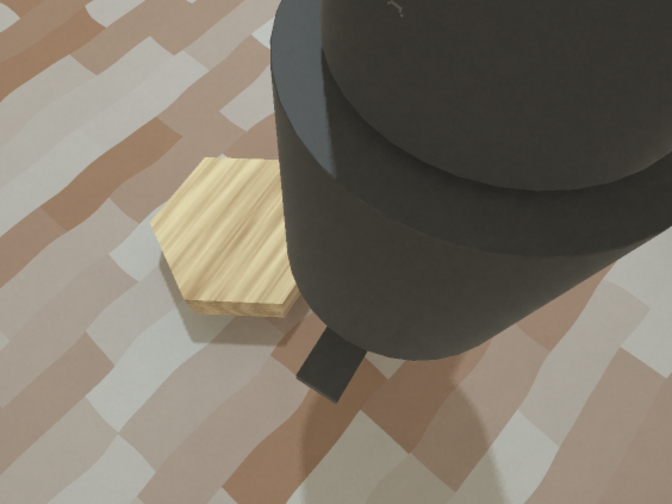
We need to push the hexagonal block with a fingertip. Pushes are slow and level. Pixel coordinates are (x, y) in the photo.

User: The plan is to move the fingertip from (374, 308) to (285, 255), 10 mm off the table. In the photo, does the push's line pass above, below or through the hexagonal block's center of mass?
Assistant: Through it

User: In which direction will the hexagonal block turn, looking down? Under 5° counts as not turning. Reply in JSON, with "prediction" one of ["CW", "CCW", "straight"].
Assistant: {"prediction": "straight"}
